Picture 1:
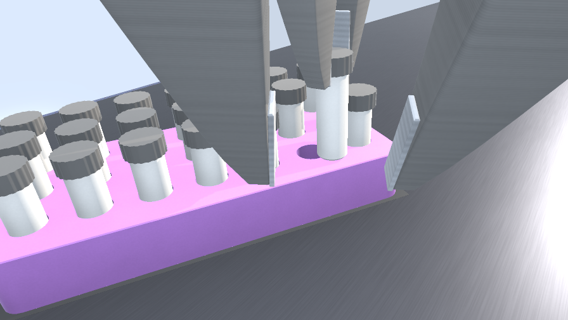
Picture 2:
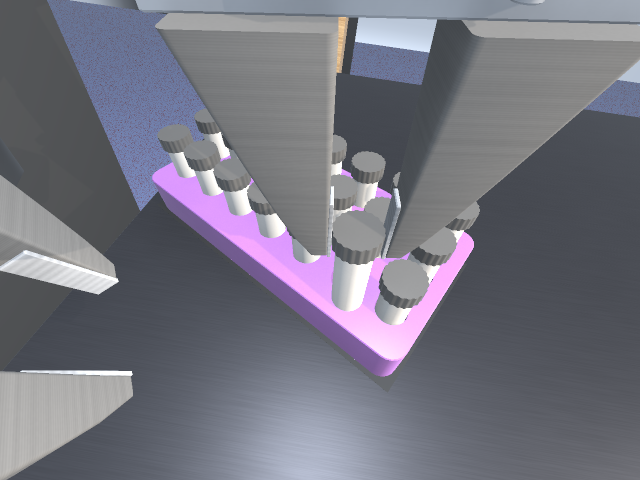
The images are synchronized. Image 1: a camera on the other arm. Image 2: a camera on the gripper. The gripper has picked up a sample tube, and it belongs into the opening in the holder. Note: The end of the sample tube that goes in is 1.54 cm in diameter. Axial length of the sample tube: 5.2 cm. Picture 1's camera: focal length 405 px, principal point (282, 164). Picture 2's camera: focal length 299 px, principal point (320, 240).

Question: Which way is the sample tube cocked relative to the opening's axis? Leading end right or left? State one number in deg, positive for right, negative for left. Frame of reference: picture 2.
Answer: 0

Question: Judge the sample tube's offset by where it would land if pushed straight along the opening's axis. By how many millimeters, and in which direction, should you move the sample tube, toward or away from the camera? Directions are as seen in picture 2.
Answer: 12 mm away from the camera

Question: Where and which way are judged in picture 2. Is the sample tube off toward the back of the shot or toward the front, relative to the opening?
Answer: Toward the front
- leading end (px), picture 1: (332, 153)
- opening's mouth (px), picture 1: (311, 151)
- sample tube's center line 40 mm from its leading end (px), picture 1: (331, 78)
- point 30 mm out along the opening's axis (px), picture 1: (310, 98)
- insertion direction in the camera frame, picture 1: [0.06, 0.86, 0.50]
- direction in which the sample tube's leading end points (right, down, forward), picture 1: [0.06, 0.86, 0.50]
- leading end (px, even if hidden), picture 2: (346, 297)
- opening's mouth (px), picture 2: (346, 278)
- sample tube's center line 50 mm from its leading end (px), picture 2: (358, 233)
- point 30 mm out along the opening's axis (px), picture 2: (351, 243)
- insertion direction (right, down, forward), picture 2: [-0.01, 0.62, 0.79]
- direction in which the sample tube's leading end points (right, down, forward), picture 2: [-0.01, 0.62, 0.79]
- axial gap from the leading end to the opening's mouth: 1 mm
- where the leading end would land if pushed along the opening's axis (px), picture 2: (346, 298)
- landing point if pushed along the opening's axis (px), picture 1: (332, 156)

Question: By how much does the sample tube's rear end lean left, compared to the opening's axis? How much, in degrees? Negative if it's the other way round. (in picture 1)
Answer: 0
